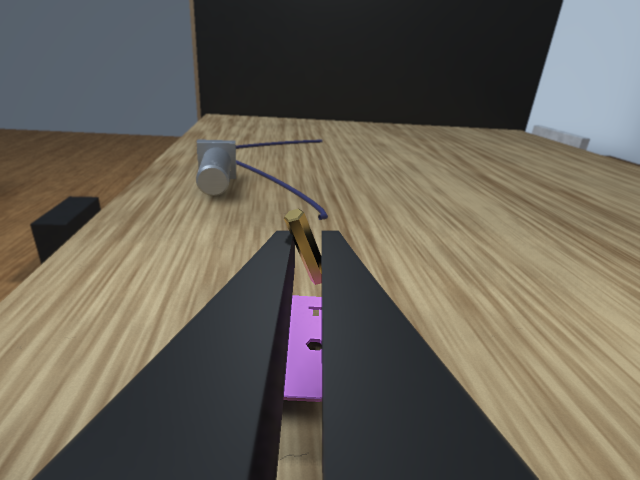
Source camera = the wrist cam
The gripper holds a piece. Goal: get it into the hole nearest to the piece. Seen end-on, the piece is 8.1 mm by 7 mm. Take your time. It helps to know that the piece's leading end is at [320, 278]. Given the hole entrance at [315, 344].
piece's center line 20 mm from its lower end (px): [305, 243]
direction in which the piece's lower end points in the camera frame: [0.29, 0.75, 0.59]
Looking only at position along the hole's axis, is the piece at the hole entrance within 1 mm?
no
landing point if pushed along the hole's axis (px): [315, 342]
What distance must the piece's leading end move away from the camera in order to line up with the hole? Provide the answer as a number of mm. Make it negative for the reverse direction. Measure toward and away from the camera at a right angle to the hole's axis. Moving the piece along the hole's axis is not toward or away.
-1
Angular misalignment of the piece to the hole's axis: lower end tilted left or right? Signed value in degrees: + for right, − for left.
20
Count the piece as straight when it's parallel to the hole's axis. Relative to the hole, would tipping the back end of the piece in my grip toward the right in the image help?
Yes
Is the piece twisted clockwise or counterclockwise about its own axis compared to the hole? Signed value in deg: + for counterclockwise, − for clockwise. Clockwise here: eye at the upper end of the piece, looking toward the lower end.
0
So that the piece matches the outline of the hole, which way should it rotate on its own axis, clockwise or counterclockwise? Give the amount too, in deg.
0°
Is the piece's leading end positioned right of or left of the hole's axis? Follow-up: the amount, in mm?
0 mm
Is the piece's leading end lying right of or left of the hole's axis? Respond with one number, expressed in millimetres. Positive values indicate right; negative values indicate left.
0
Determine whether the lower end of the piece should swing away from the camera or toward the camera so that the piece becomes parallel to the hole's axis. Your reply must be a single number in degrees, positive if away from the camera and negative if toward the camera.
-14
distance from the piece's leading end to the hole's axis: 1 mm
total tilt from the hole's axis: 24°
